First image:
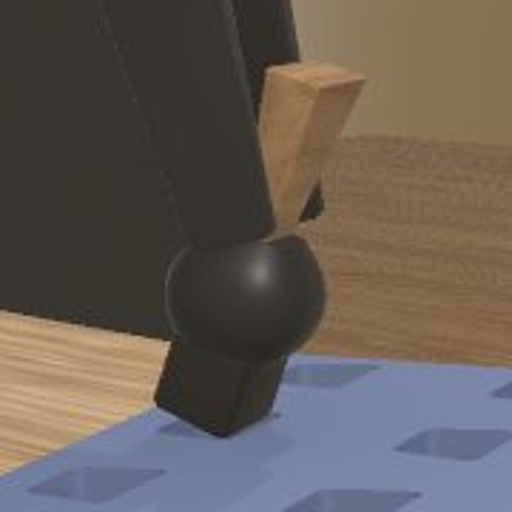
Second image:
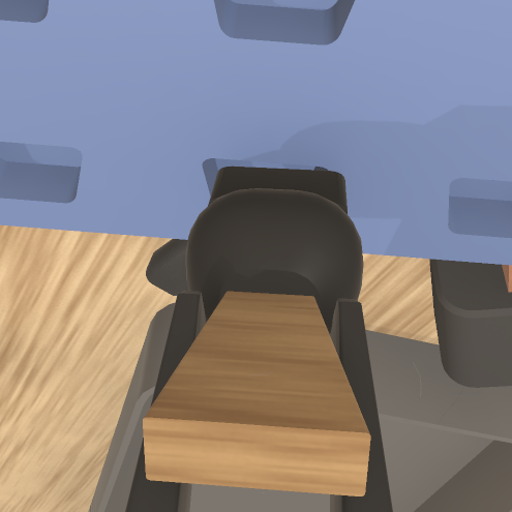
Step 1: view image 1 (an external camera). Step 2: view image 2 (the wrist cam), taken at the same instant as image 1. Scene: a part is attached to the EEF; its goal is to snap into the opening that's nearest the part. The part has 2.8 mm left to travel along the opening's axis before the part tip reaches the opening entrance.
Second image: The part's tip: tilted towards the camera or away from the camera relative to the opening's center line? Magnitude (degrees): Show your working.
If it were straight, the part would be seen about 47° from end-on
It's seen about 28° from end-on
Its back end leans 47 - 28 = 19° towards the camera, so its tip points away from the camera
Final answer: Away, 19 deg
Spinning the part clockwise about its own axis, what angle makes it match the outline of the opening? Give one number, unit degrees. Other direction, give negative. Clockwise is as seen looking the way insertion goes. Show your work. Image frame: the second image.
Across its tip, its midline runs from (222, 200) to (338, 206)
Matched to the opening, that would run from (222, 197) to (338, 209)
So it's rolled about 4° counterclockwise
Final answer: 4
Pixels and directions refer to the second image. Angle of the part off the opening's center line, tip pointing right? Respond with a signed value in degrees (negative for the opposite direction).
2
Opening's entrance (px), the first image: (216, 424)
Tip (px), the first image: (208, 411)
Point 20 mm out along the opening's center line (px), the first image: (213, 306)
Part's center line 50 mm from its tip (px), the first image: (299, 130)
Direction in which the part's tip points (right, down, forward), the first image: [-0.27, 0.92, 0.27]
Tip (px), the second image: (280, 203)
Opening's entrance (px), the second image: (263, 191)
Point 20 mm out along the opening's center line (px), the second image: (258, 277)
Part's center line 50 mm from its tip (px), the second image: (261, 395)
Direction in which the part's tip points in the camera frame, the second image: [0.08, -0.39, 0.92]
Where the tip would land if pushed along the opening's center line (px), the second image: (280, 192)
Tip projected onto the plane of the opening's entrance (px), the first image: (208, 427)
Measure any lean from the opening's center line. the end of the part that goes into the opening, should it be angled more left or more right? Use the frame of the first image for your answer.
right
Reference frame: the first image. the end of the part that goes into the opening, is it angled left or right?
left
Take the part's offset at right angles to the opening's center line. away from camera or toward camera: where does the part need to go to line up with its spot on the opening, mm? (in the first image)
away from camera, 2.9 mm
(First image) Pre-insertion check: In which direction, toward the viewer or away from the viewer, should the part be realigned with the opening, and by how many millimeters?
Away from the viewer, 2.9 mm
